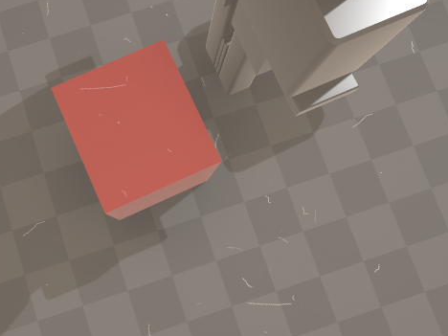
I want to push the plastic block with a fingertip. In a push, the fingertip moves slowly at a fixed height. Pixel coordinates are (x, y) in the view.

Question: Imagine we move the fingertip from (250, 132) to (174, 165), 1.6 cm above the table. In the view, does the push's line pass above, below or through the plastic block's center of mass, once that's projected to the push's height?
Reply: Below it

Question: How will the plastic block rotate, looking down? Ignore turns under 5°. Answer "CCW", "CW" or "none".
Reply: CW
